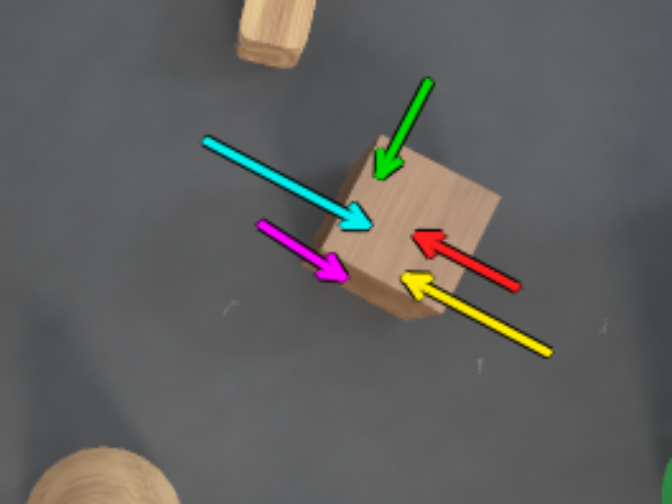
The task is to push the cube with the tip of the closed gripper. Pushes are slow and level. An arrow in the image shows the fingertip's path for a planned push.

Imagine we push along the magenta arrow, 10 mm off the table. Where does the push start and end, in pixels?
From (261, 224) to (342, 276)

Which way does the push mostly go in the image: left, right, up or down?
right

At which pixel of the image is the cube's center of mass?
(393, 232)

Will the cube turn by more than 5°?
Yes.
